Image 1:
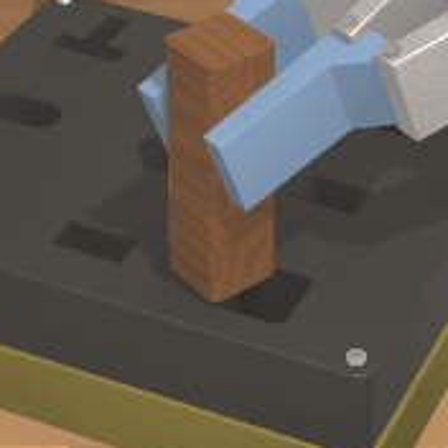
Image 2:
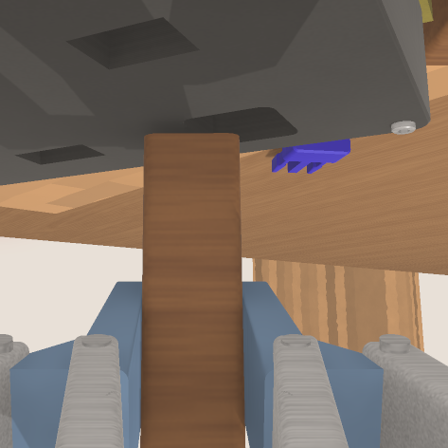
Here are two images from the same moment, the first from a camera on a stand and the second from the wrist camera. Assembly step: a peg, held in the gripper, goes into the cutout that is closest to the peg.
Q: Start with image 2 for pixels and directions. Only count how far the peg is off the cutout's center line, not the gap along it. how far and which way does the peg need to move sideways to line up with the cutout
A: 11.0 mm right
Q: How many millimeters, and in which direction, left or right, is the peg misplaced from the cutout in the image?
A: 11.0 mm, left
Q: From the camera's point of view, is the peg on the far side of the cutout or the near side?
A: The far side
